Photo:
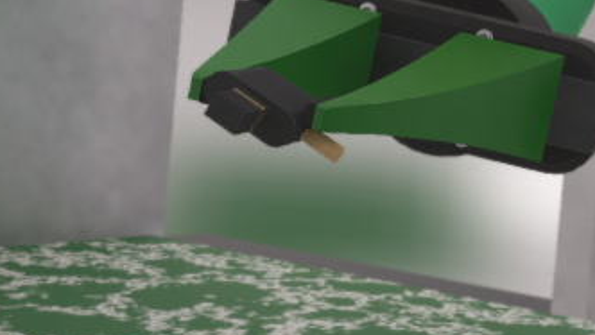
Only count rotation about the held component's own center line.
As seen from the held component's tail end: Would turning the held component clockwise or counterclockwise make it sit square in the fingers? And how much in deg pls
Clockwise, 21 degrees
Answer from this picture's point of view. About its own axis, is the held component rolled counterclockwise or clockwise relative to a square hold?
Clockwise
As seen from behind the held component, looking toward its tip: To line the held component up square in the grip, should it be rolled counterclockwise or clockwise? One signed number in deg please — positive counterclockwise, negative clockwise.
-21
